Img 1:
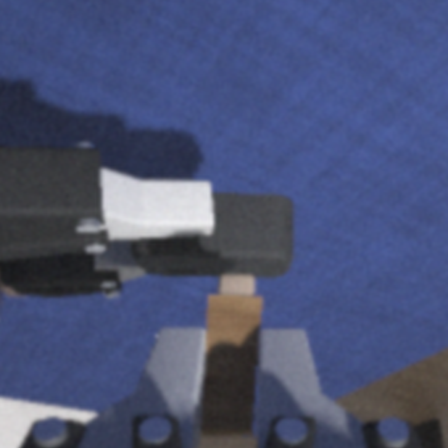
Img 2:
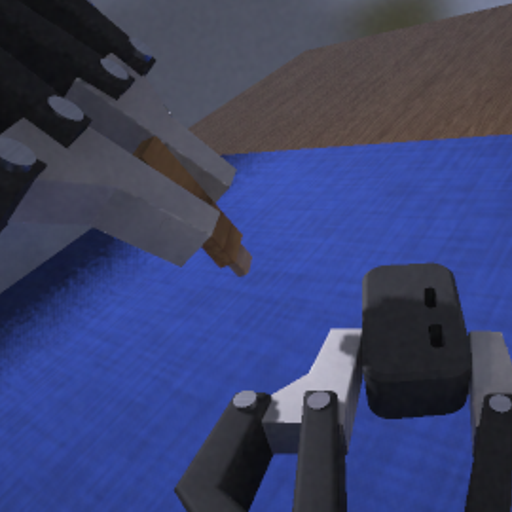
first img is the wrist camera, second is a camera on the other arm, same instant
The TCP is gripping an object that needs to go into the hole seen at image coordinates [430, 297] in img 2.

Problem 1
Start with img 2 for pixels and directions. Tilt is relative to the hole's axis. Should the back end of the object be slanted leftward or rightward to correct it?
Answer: It should be slanted rightward.

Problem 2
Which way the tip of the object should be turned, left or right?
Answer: It should be turned to the left.

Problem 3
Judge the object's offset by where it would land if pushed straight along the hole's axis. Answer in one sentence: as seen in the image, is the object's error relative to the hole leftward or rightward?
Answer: Its error is leftward.

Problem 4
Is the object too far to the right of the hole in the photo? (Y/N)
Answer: N
